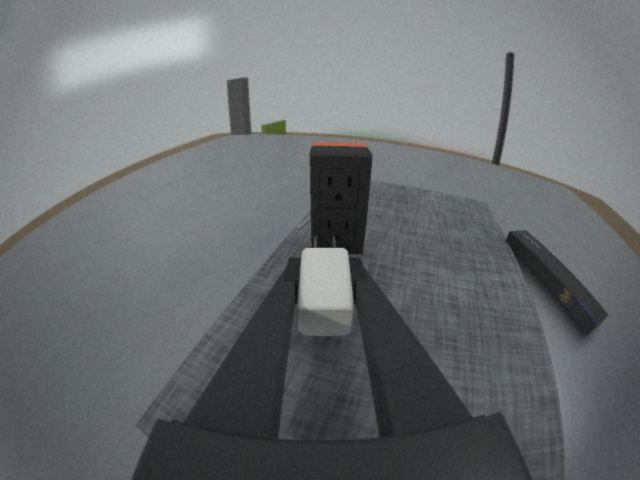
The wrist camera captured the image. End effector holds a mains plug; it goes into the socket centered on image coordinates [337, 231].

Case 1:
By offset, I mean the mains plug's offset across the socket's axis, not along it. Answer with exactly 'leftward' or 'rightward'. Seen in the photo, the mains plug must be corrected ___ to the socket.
rightward

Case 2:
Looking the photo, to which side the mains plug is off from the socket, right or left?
Left

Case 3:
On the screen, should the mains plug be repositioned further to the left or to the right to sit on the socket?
It should be repositioned further to the right.

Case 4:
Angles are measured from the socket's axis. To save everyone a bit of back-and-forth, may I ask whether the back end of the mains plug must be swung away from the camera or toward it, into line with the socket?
Toward

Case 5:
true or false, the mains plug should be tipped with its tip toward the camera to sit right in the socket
false

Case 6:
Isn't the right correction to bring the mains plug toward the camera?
Yes

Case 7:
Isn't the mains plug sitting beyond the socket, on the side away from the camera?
Yes

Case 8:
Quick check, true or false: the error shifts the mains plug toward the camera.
False
